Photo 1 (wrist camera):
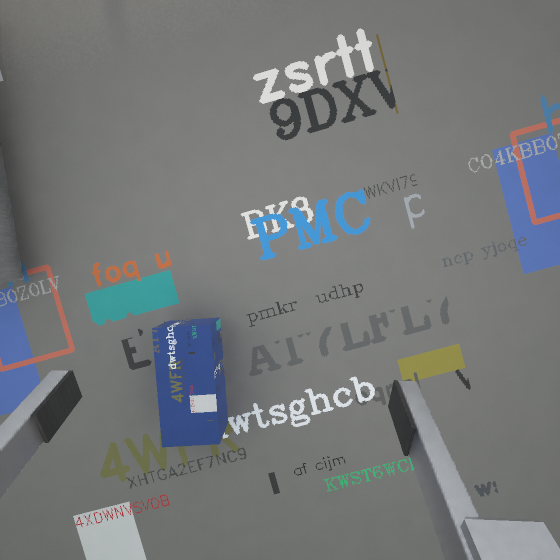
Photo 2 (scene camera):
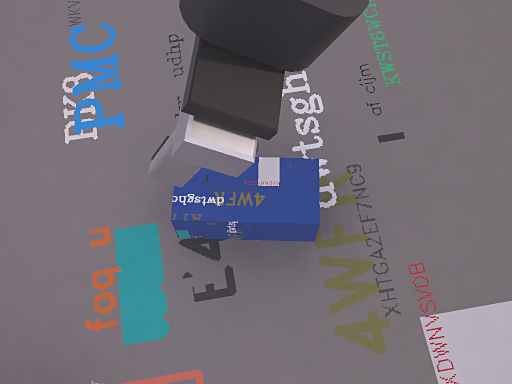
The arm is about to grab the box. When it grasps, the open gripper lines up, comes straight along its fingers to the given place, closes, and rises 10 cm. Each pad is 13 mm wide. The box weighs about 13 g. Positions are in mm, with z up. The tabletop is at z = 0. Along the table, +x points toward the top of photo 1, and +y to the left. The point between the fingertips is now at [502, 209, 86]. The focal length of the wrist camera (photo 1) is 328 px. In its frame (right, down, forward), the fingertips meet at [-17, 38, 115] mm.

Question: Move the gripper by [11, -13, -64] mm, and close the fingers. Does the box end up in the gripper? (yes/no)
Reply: no

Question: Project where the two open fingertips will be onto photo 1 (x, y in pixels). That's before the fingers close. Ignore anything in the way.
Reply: [176, 322] and [378, 327]

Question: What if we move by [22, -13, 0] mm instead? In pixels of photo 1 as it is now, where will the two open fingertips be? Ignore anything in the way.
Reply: [113, 321] and [430, 329]
